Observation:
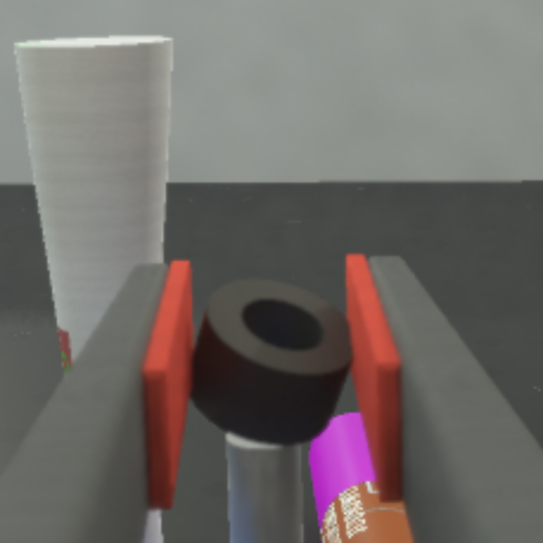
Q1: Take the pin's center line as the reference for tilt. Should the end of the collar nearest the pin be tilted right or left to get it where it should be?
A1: right

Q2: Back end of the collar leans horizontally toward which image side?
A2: Right

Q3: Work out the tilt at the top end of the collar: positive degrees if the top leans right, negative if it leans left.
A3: +17°

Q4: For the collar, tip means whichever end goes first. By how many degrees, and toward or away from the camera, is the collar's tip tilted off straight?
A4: 19 degrees, away from the camera.

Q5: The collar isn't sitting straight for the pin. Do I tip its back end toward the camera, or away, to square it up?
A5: Away

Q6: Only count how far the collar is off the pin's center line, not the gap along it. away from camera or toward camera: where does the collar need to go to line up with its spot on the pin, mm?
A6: away from camera, 4.3 mm

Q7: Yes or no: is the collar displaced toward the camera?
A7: Yes

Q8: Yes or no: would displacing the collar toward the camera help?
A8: No
